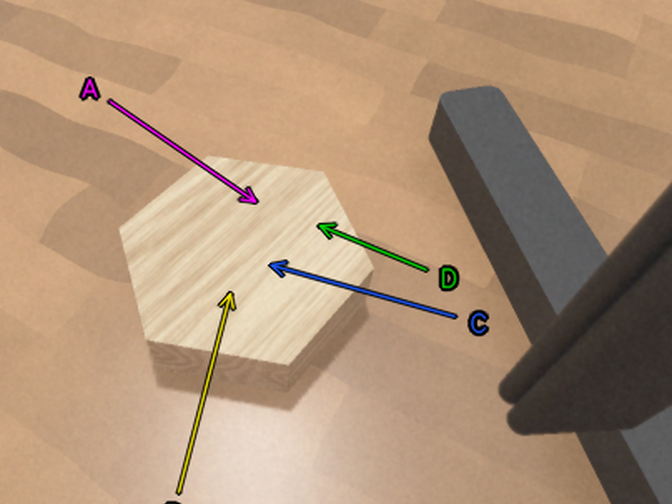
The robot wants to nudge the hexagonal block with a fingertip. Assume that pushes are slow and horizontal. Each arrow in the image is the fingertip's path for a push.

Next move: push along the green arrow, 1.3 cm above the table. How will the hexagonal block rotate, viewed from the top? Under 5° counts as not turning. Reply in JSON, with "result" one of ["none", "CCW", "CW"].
{"result": "CCW"}

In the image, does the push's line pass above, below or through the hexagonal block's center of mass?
Above it

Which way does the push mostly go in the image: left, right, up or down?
left

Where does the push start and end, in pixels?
From (426, 269) to (320, 225)
